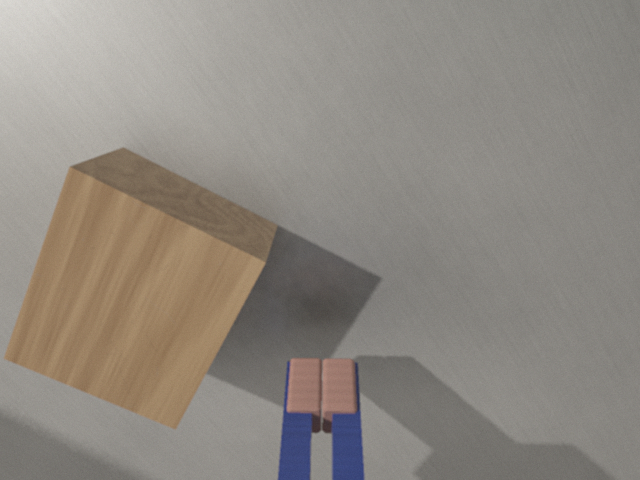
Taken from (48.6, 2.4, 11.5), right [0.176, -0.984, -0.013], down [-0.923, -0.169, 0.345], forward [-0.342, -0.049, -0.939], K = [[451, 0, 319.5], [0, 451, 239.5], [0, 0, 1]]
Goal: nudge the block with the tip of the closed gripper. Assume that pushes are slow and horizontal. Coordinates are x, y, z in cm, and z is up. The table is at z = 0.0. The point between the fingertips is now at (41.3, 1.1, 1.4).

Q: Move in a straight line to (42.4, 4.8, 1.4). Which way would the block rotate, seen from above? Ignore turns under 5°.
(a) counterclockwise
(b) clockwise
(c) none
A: c

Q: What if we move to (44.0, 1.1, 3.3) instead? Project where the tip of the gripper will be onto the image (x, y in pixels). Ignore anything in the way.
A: (345, 316)
